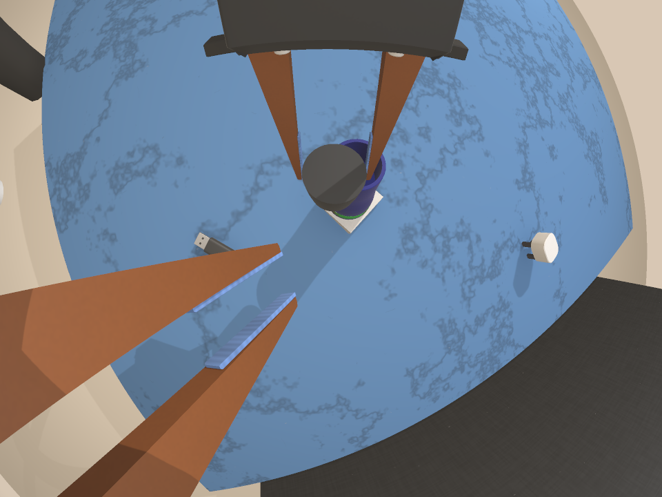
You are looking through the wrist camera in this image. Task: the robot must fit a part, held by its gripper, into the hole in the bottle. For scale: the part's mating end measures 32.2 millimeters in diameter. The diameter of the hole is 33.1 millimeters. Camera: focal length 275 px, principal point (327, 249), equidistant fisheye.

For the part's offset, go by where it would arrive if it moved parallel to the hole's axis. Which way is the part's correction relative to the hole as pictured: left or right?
Right
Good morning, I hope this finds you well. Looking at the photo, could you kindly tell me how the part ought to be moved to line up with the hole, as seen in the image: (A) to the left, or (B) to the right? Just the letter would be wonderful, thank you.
B
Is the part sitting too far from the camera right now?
No
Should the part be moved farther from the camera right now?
Yes
